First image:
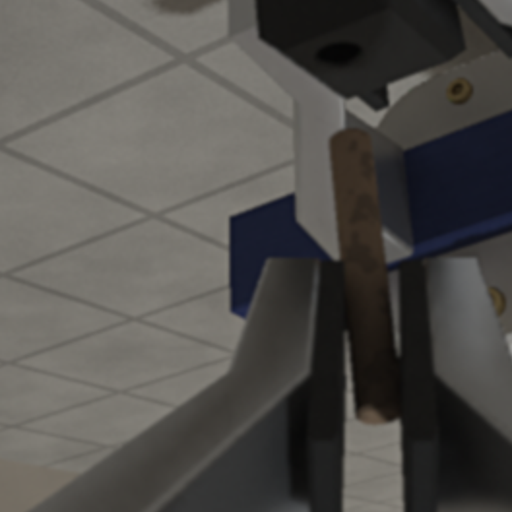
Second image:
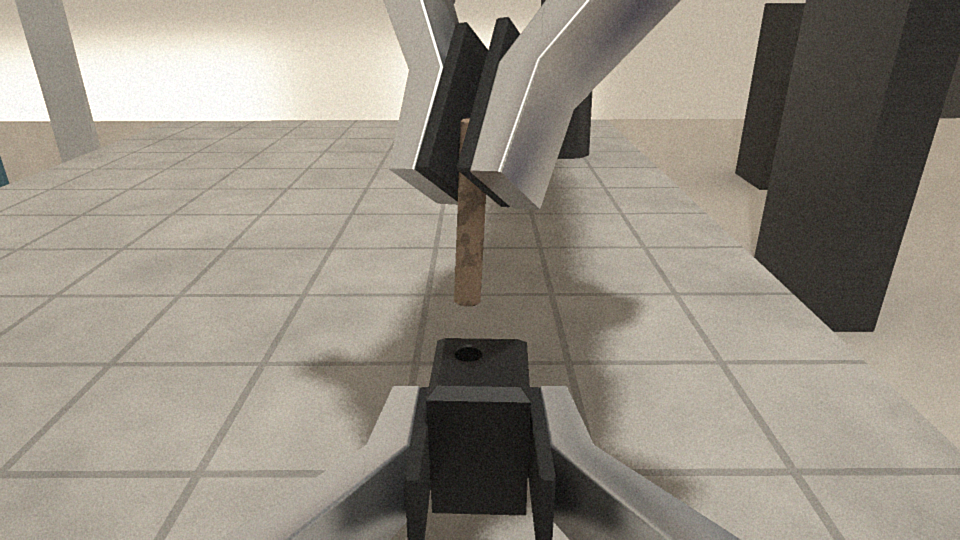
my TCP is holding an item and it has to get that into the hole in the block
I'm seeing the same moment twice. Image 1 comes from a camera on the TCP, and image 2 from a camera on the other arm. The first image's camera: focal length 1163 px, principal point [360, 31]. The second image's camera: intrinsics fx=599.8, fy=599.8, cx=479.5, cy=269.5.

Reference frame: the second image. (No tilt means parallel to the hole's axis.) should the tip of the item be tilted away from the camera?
yes
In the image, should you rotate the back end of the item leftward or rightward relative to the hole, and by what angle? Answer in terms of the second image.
Leftward, 3°
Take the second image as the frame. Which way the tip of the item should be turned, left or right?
It should be turned to the right.
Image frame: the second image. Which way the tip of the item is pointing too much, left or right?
It points too much to the left.
